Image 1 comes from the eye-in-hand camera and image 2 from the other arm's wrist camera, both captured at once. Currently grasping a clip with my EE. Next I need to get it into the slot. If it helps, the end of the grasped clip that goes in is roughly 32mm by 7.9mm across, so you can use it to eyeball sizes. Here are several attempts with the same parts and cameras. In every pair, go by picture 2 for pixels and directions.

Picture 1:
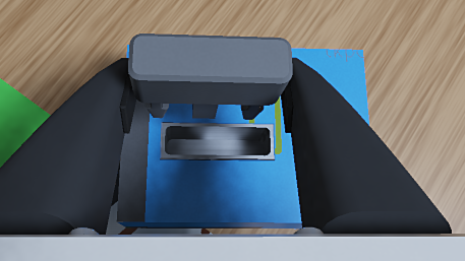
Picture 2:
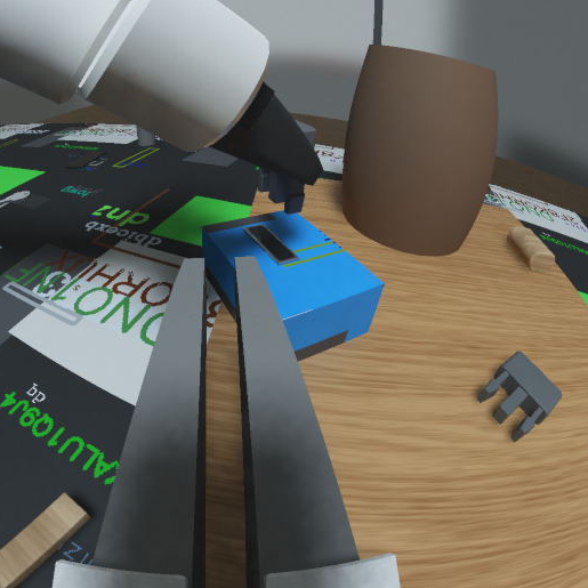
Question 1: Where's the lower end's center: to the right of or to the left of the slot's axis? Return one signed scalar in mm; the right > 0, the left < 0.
2.5

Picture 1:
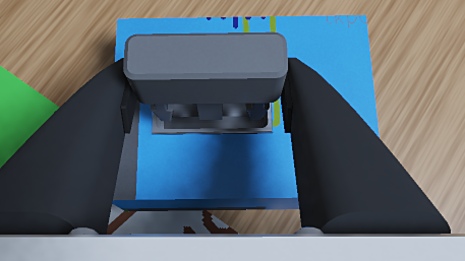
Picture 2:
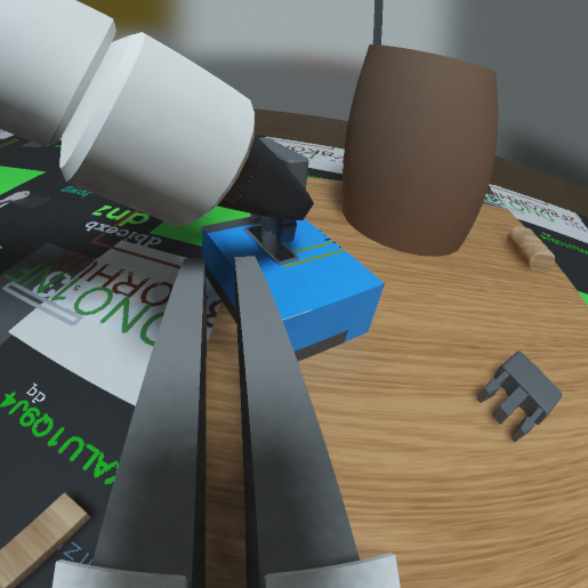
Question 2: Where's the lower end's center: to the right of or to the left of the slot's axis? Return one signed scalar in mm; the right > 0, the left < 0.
-0.1

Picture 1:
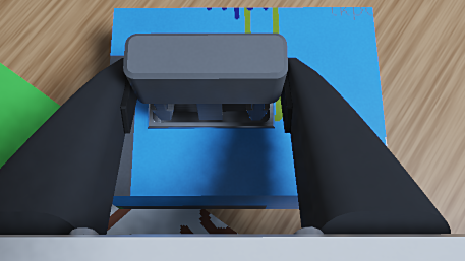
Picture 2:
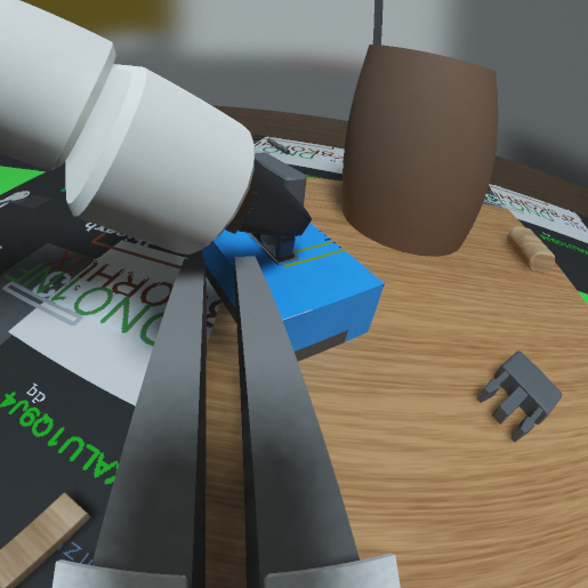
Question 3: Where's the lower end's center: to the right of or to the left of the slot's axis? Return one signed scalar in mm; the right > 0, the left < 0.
0.0

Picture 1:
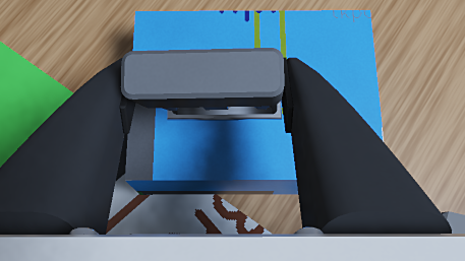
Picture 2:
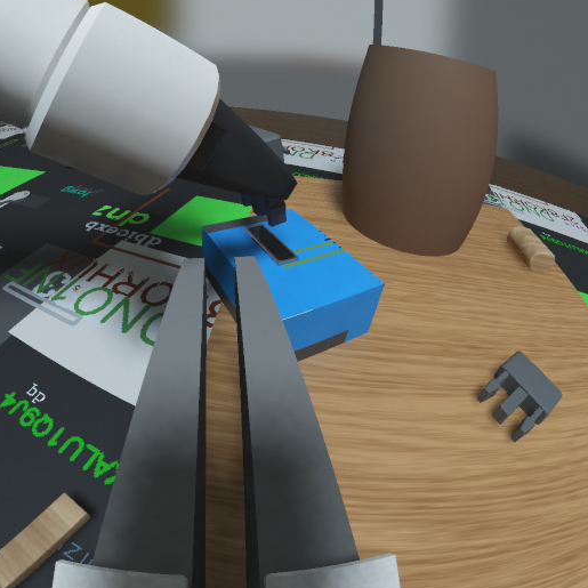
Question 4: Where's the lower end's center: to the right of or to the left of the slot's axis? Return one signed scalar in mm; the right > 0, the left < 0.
-4.1
